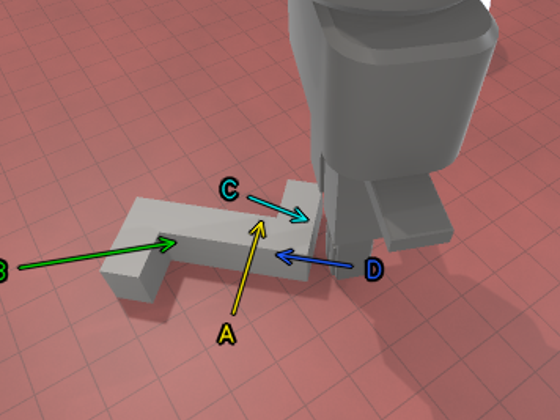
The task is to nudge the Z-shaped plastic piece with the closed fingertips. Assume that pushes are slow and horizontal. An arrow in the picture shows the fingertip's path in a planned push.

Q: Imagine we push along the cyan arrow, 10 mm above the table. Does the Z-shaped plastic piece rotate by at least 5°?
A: Yes.
